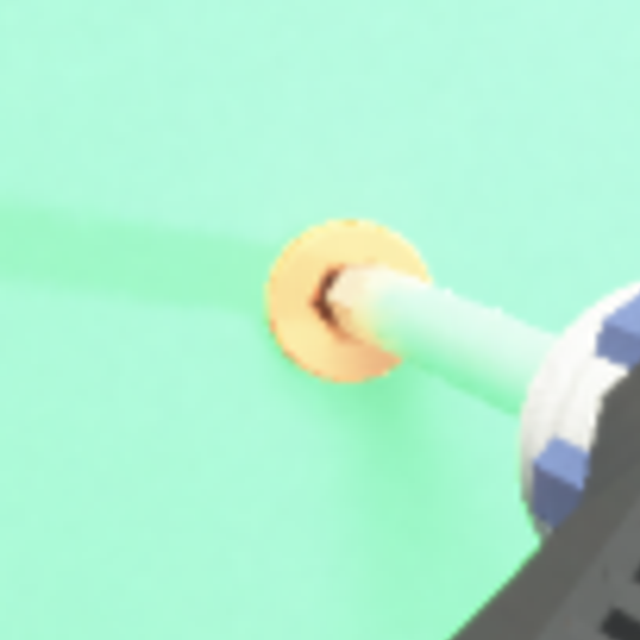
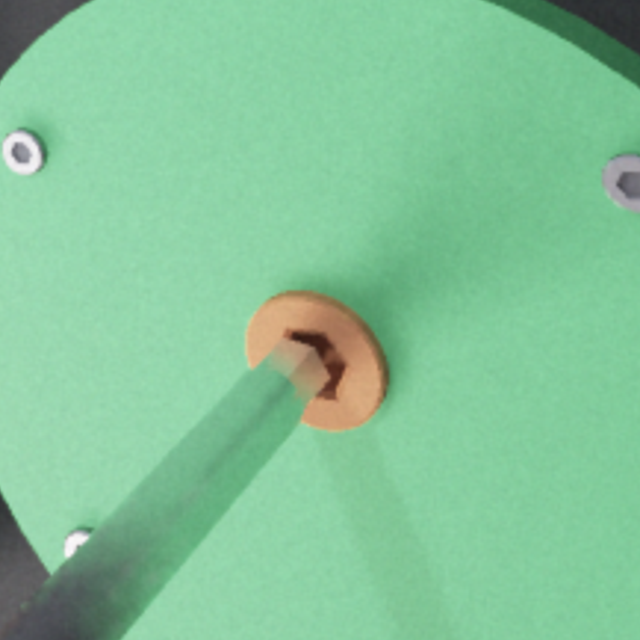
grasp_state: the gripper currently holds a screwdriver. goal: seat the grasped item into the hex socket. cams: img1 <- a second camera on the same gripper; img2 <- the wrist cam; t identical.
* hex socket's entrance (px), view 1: (353, 304)
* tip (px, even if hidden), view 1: (361, 297)
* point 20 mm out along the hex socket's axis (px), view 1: (406, 341)
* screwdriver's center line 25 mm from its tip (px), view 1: (434, 330)
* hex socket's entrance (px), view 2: (312, 363)
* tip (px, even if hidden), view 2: (299, 366)
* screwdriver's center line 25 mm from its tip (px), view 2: (221, 454)
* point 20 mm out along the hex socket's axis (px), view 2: (261, 432)
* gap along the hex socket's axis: 1 mm
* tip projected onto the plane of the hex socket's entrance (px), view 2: (303, 362)
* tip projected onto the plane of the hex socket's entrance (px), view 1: (358, 294)
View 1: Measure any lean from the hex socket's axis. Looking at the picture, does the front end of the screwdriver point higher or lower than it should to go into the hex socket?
lower
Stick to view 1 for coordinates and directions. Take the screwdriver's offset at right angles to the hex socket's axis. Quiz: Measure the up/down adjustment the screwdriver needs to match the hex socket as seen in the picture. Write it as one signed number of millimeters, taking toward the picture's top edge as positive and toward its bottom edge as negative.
-1 mm
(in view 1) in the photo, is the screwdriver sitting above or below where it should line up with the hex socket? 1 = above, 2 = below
1
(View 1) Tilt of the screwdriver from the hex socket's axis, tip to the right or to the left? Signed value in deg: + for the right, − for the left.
-1
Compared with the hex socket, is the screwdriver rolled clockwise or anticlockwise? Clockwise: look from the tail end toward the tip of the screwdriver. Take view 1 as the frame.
clockwise
